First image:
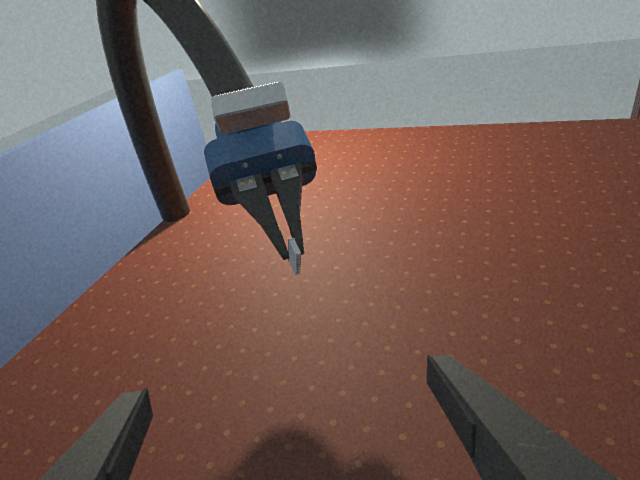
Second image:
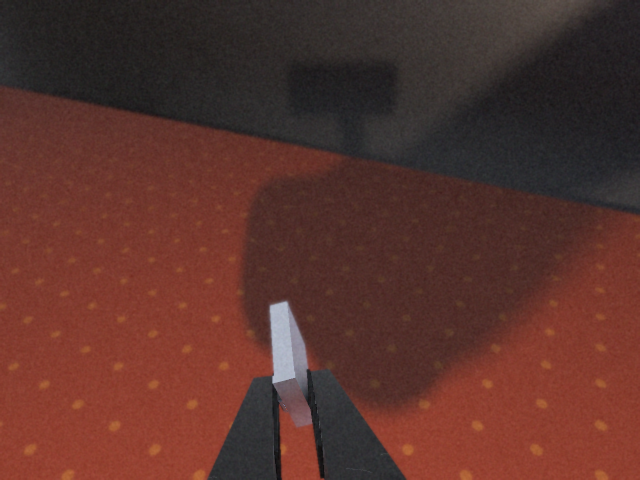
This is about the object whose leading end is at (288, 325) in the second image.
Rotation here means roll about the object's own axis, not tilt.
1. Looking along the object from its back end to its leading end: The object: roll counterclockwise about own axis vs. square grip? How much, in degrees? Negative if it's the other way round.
12

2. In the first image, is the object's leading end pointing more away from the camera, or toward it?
toward

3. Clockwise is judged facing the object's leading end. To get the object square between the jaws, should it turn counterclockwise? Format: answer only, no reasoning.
yes

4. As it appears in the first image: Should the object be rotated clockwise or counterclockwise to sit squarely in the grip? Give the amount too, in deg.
counterclockwise, 12°
